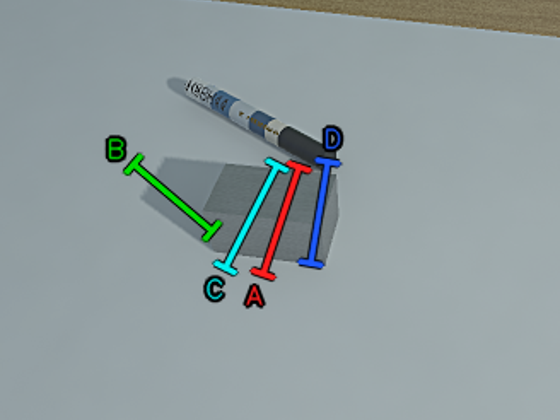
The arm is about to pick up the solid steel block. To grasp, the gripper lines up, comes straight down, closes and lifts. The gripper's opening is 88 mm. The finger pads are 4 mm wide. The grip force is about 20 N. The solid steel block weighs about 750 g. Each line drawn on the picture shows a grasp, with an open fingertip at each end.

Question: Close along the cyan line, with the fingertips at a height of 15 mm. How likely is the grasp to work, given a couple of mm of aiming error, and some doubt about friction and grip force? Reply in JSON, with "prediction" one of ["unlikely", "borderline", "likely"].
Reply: {"prediction": "likely"}
